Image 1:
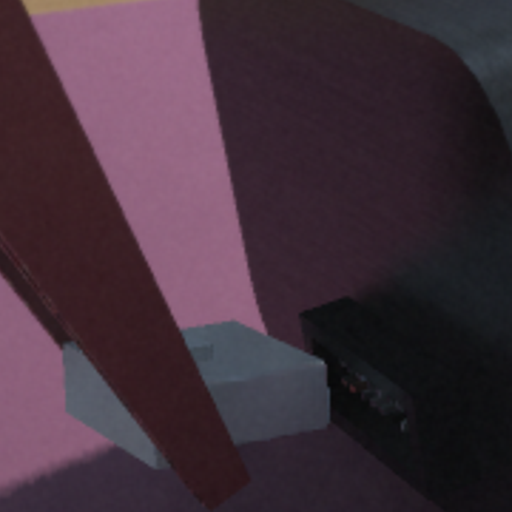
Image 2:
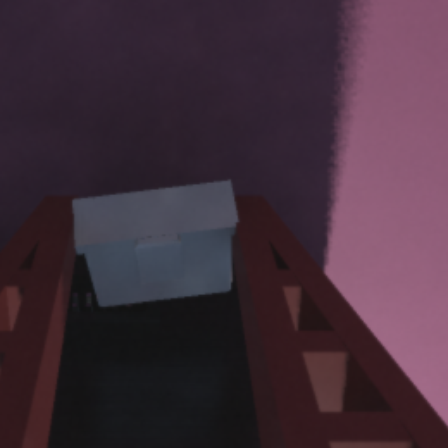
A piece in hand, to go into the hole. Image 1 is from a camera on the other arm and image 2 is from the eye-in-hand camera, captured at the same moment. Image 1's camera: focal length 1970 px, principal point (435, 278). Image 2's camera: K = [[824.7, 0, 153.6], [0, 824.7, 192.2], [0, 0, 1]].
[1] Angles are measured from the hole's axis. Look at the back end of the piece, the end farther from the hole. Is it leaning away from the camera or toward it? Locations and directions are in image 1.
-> Toward it
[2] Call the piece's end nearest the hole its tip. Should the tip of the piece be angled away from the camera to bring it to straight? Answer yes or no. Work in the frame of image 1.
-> no
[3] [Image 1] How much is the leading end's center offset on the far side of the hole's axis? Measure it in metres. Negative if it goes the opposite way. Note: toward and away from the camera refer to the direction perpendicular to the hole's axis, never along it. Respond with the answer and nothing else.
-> +0.0106
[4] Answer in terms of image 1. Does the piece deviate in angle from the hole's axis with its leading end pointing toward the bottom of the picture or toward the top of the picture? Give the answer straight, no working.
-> Down
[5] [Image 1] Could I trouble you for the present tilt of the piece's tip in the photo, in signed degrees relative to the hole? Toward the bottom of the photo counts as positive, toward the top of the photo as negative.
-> +8.7°
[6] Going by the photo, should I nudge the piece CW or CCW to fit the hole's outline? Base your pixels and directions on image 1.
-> Nudge it 5.4° CW.
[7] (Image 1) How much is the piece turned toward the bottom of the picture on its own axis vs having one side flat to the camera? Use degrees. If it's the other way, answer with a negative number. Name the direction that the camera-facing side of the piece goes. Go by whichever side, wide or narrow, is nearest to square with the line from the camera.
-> +18.0
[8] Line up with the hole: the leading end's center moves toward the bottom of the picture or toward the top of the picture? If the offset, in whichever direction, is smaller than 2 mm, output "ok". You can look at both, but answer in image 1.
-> Down
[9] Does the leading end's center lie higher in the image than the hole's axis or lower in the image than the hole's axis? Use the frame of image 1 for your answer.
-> Higher
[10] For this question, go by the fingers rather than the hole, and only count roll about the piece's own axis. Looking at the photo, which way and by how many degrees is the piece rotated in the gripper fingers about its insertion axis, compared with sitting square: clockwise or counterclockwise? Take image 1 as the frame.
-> counterclockwise, 5.8°
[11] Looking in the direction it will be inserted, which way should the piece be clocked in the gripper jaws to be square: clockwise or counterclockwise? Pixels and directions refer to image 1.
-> Clockwise
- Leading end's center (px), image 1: (280, 371)
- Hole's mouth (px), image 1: (361, 403)
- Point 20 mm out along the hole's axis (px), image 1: (159, 479)
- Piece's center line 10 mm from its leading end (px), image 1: (186, 388)
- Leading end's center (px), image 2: (162, 279)
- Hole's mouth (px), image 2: (81, 293)
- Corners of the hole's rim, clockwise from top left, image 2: (17, 275), (147, 275), (147, 312), (11, 312)
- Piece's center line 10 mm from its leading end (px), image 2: (158, 244)
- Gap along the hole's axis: 0.0028 m
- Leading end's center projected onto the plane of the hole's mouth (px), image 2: (162, 292)
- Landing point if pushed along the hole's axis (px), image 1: (306, 362)
